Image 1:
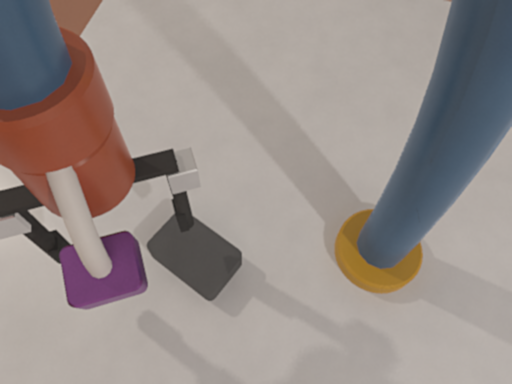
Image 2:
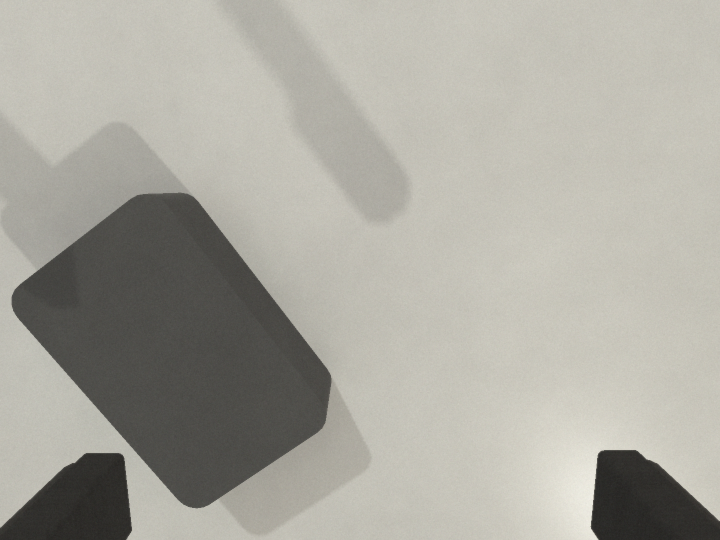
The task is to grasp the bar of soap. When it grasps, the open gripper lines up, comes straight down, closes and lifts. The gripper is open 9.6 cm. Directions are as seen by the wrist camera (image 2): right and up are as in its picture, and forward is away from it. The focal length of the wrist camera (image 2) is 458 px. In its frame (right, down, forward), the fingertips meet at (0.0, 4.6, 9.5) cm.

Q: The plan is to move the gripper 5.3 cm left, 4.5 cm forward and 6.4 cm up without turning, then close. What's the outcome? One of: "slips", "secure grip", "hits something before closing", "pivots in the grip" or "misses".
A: slips
